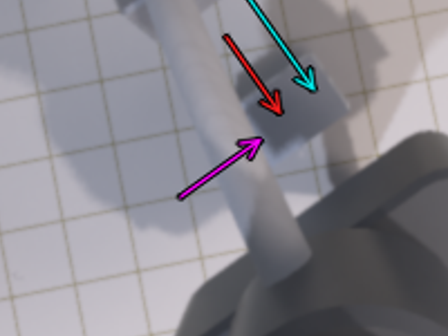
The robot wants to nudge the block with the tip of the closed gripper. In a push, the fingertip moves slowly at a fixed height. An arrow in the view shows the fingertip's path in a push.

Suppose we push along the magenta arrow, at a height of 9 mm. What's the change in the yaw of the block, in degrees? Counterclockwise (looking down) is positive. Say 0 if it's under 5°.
0
